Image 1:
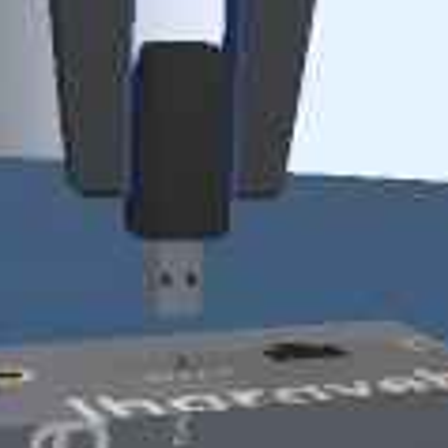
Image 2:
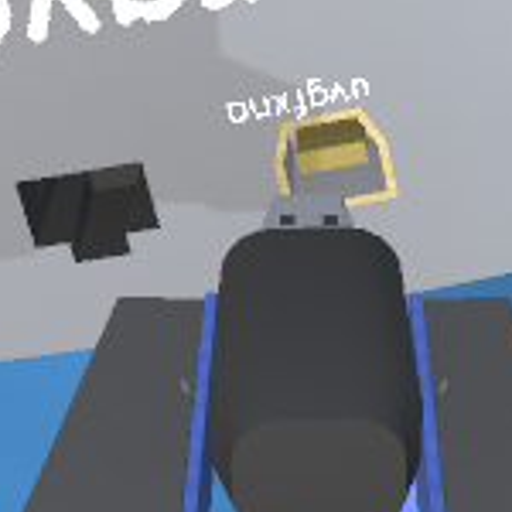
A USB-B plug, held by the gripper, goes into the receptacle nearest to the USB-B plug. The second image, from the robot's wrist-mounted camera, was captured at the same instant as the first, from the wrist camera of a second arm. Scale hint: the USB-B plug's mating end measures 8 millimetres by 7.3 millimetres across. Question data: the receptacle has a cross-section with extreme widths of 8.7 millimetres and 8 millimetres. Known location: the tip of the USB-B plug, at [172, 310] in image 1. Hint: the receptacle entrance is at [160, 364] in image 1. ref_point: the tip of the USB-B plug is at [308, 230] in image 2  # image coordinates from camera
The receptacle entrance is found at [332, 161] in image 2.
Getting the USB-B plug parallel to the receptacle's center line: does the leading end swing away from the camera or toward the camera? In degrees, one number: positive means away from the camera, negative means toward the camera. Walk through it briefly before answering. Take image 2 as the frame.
If it were straight, the USB-B plug would be seen about 29° from end-on
It's seen about 25° from end-on
Its tail end leans 29 - 25 = 4° toward the camera, so its leading end points away from the camera
So: -4

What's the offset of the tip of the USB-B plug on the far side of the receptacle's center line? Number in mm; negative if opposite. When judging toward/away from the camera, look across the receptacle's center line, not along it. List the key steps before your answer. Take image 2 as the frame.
Image 2: leading end at [308, 230], receptacle at [332, 161]
Image 1: leading end at [172, 310], receptacle at [160, 364]
Let g be the gap along the axis, d the offset away from image 2's camera, and s the offset to the right in image 2
s ≈ -2.3 mm
In image 2 it looks 5.9 mm out along the axis: 0.44 g + 0.9 d + 0.02 s = 5.9
In image 1 it looks 7.8 mm out along the axis: 0.97 g + 0.25 d - 0.06 s = 7.8
Solving: g = 7.1 mm, d = 3.1 mm
So: 3.1

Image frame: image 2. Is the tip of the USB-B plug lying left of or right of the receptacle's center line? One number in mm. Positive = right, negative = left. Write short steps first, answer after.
Leading end at [308, 230], receptacle at [332, 161]
Gap along the axis ≈ 7.1 mm
Pushed straight in, it lands at [307, 193]
Its miss has a component of 25.7 px left
Scale that way ≈ 11.04 px/mm
Offset = 25.7 / 11.04 = 2.3 mm
So: -2.3

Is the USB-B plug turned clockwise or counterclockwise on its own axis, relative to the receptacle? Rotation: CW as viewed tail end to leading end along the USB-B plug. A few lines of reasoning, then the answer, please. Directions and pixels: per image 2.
Across its leading end, its midline runs from [262, 230] to [354, 229]
Matched to the receptacle, that would run from [263, 239] to [353, 221]
So it's rolled about 12° clockwise
So: Clockwise
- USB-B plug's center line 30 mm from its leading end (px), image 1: [180, 106]
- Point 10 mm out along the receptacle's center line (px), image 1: [162, 296]
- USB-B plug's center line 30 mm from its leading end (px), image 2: [315, 411]
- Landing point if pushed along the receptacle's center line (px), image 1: [171, 357]

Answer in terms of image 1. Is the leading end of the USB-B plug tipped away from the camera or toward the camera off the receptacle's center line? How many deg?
Away, 3 degrees

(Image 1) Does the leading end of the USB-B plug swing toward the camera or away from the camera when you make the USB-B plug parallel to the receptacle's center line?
Toward
